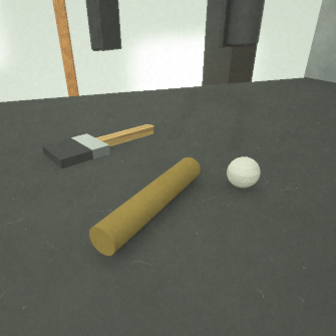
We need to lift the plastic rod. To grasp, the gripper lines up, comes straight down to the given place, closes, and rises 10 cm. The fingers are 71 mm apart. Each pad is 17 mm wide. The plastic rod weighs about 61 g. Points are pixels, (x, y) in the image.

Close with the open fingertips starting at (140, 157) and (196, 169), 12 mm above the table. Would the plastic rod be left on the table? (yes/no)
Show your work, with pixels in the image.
Way in: a finger hits the plastic rod at (197, 161).
Answer: yes
